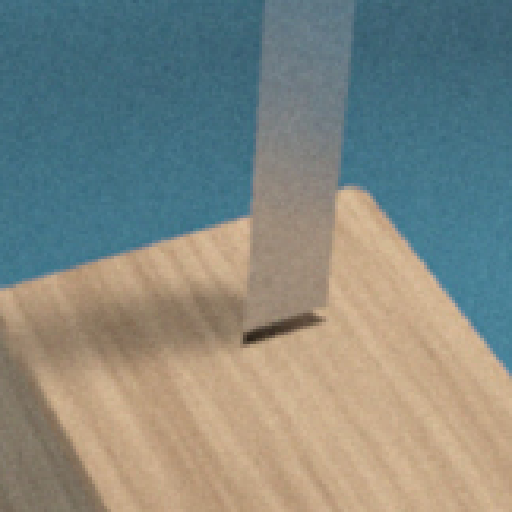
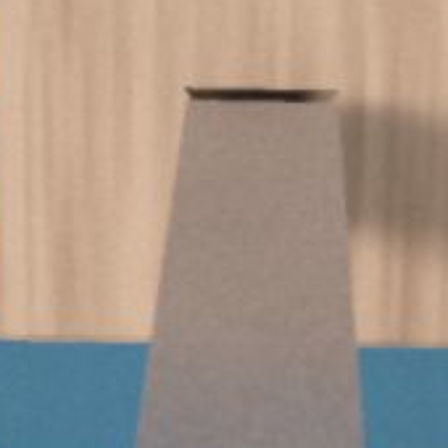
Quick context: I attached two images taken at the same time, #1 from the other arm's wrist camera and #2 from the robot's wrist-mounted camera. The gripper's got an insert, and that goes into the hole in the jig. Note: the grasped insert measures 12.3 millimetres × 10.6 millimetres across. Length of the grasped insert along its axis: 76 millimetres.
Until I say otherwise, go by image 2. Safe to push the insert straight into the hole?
Yes. It's lined up and straight, so slide it straight in.

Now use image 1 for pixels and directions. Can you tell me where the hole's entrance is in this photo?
(272, 315)

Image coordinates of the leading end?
(273, 301)

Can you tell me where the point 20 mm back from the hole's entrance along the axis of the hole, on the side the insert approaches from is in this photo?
(280, 202)

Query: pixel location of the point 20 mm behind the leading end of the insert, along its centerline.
(281, 186)

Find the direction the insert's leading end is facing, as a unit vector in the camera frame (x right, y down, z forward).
[-0.02, 0.83, 0.56]

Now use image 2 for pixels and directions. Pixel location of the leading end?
(260, 142)

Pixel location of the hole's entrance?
(260, 131)

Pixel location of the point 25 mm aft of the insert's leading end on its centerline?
(257, 260)

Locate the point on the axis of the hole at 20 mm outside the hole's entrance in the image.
(260, 218)

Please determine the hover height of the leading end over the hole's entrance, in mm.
3

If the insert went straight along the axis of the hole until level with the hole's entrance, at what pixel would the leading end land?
(261, 133)

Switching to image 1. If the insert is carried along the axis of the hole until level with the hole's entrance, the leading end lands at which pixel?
(272, 315)
